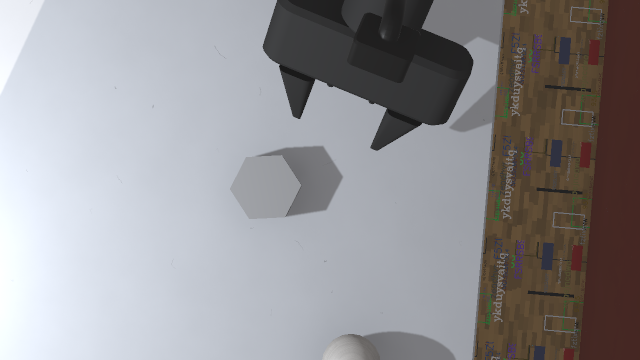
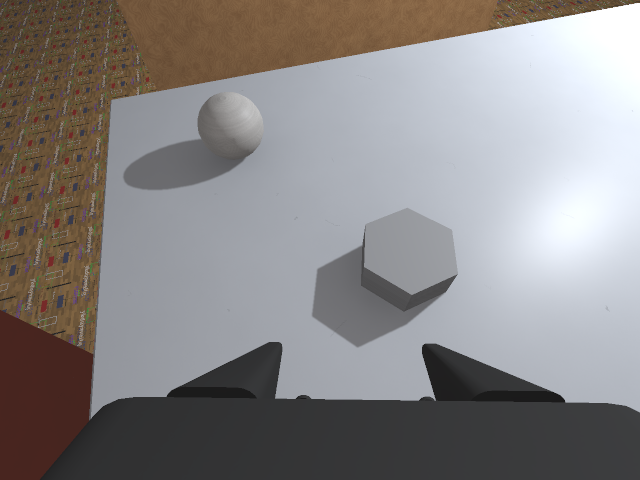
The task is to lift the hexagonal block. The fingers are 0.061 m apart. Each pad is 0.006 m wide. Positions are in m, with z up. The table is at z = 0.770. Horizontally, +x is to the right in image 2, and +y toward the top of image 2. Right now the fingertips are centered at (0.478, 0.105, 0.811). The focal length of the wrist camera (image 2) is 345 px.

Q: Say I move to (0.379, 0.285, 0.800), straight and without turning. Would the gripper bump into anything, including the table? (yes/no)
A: yes

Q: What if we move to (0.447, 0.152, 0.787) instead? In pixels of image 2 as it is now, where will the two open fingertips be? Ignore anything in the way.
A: (238, 277) and (344, 277)

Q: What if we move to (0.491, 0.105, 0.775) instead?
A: (313, 367) and (430, 368)

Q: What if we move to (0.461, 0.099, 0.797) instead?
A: (249, 367) and (380, 369)

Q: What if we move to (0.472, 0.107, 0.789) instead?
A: (276, 354) and (399, 356)

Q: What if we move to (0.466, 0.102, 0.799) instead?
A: (259, 361) and (391, 362)

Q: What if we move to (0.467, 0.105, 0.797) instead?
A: (262, 356) and (392, 357)
